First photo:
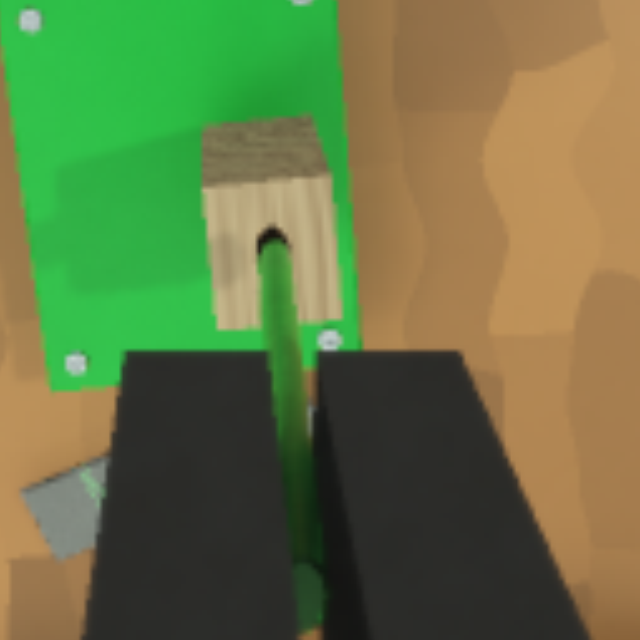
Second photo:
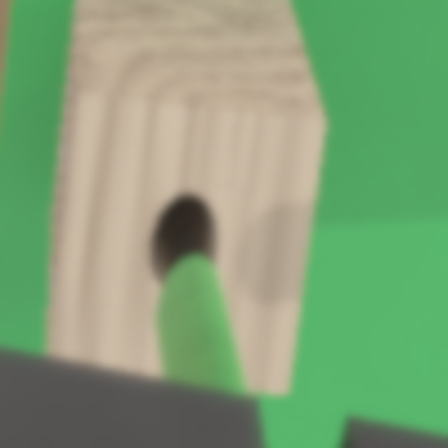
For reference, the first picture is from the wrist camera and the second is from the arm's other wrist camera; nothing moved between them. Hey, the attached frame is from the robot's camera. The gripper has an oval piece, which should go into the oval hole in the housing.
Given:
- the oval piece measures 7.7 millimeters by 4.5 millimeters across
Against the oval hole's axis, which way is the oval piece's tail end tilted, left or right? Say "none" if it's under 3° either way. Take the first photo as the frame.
none
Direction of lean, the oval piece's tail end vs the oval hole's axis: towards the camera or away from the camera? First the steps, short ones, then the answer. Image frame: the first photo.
If it were straight, the oval piece would be seen about 19° from end-on
It's seen about 22° from end-on
Its tail end leans 22 - 19 = 3° away from the camera, so its tip points towards the camera
Answer: away
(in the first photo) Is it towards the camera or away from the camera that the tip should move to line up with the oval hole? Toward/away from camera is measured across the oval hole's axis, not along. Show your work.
The first photo: tip at (274, 266), oval hole at (273, 254)
The second photo: tip at (187, 306), oval hole at (183, 247)
Let g be the gap along the axis, d the offset away from the first photo's camera, and s the offset to the right in the first photo
s ≈ -0.1 mm
In the first photo it looks 1.6 mm out along the axis: 0.32 g + 0.95 d = 1.6
In the second photo it looks 4.1 mm out along the axis: 0.33 g - 0.93 d - 0.16 s = 4.1
Solving: g = 8.8 mm, d = -1.3 mm
Answer: away
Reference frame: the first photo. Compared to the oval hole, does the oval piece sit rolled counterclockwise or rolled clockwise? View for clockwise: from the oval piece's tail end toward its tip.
clockwise
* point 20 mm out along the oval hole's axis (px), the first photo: (280, 305)
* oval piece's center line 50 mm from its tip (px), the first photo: (290, 456)
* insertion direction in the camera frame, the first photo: [0.00, -0.27, 0.96]
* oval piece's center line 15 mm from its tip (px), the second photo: (202, 377)
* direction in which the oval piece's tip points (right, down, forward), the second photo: [-0.03, -0.22, 0.97]
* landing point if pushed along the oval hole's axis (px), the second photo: (183, 264)
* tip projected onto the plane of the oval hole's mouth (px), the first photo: (271, 245)
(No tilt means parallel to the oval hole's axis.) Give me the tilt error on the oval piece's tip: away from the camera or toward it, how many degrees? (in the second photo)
Away from the camera, 3°
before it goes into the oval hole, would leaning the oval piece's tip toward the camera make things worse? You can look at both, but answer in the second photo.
no
